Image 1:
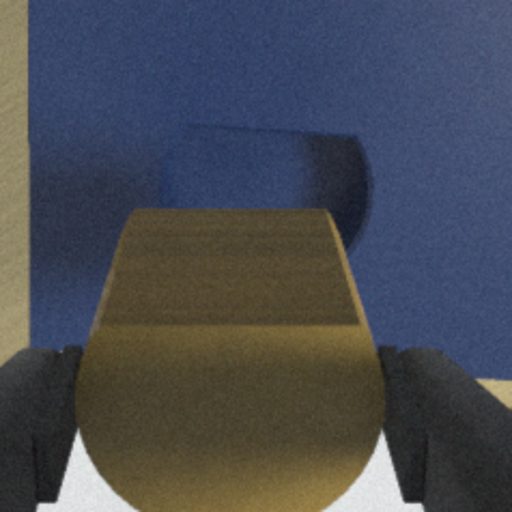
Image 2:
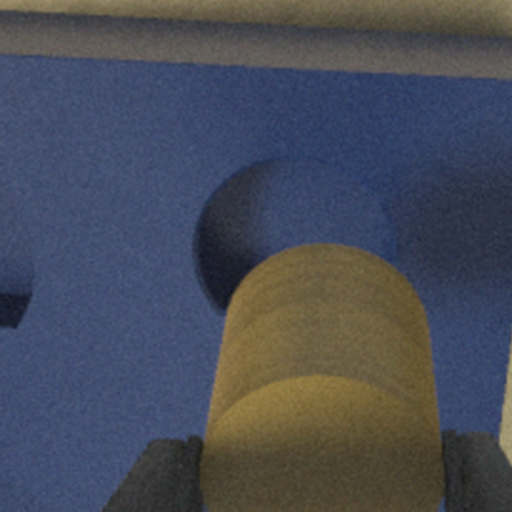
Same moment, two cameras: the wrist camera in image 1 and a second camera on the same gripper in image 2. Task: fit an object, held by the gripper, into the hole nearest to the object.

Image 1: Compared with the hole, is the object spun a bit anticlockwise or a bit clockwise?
anticlockwise
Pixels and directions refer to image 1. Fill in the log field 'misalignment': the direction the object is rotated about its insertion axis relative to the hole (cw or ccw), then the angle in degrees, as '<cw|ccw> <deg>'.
ccw 4
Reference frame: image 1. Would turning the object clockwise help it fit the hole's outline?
Yes.
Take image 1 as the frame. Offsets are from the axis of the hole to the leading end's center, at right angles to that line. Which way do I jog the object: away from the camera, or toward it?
toward
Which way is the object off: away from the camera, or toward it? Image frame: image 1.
away
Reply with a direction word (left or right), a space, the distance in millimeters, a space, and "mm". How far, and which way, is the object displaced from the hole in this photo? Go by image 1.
left 6 mm
